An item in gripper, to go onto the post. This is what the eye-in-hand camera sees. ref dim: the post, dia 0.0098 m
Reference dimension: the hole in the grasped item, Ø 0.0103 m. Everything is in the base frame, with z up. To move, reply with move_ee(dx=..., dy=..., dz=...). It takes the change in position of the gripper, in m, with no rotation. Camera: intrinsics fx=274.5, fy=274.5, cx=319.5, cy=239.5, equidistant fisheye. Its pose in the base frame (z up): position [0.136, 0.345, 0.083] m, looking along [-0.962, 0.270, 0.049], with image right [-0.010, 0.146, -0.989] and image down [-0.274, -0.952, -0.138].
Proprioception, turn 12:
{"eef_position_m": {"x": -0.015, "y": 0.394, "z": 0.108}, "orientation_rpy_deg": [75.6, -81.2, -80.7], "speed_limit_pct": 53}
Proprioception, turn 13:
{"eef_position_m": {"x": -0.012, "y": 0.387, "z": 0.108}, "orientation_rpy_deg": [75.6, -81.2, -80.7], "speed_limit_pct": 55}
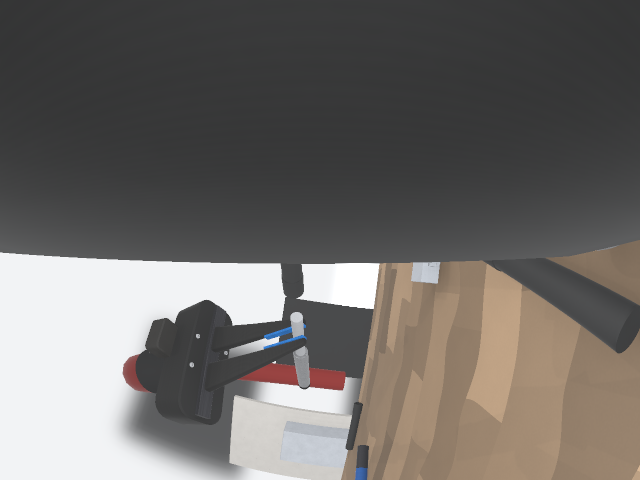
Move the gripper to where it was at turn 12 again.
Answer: move_ee(dx=-0.003, dy=0.007, dz=0.000)
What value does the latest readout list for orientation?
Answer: [75.6, -81.2, -80.7]
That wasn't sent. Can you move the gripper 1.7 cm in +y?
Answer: move_ee(dx=0.000, dy=0.017, dz=0.000)
